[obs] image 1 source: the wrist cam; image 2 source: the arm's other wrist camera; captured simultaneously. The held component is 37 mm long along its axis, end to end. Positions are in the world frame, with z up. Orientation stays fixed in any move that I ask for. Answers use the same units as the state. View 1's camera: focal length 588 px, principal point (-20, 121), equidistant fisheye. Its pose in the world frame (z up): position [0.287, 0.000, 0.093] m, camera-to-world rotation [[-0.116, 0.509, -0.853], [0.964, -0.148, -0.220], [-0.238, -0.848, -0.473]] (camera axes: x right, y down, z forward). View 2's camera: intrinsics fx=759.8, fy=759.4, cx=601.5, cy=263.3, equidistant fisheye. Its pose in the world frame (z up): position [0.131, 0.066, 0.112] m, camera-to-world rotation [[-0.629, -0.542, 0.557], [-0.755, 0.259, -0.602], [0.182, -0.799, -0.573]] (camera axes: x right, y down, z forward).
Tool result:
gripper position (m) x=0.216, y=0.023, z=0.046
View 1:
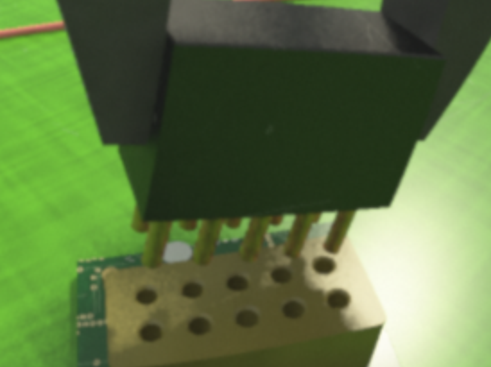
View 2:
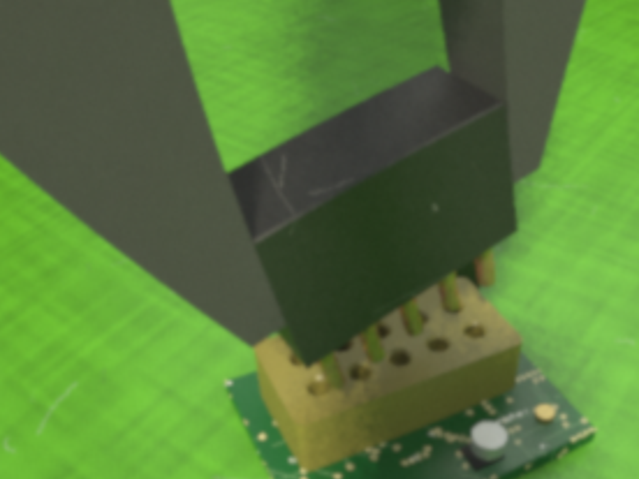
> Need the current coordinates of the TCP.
x=0.216, y=0.023, z=0.046
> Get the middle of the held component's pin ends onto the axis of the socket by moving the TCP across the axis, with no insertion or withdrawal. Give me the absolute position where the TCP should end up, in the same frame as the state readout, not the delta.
x=0.220, y=0.023, z=0.046
